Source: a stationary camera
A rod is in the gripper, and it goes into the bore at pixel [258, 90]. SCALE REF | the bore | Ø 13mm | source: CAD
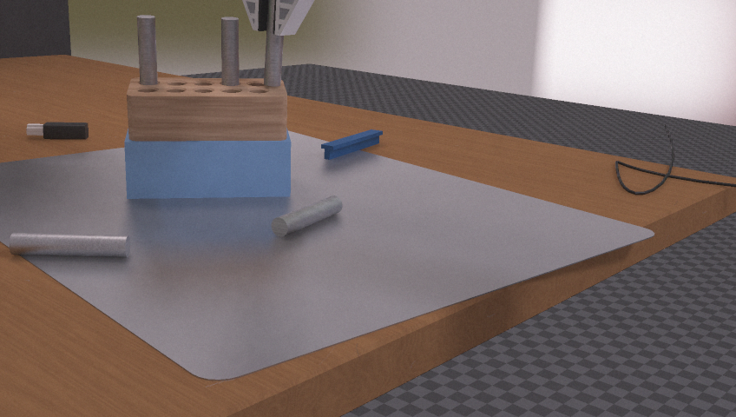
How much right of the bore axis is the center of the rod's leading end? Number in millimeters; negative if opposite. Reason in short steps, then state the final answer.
Tip at (272, 84), bore at (258, 90)
Gap along the axis ≈ 1.8 mm
Pushed straight in, it lands at (272, 86)
Its miss has a component of 13.7 px right
Scale that way ≈ 1.4 px/mm
Offset = 13.7 / 1.4 = 9.8 mm
Final answer: +9.8
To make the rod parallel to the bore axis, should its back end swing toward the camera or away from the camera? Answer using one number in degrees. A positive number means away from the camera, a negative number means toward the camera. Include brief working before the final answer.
If it were straight, the rod would be seen about 76° from end-on
It's seen about 78° from end-on
Its back end leans 78 - 76 = 2° away from the camera, so its tip points toward the camera
Final answer: -2
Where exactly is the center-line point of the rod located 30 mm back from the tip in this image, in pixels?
(274, 43)
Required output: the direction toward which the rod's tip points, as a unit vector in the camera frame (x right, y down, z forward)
[-0.09, 0.94, 0.33]
